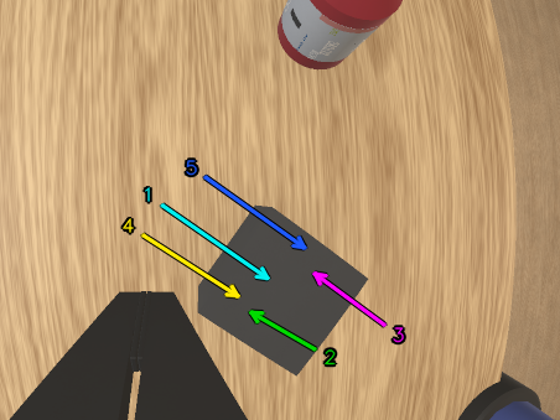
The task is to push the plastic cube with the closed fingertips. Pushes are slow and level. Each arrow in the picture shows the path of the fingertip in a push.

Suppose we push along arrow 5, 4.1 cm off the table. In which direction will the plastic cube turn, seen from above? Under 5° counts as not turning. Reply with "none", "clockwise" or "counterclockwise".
clockwise
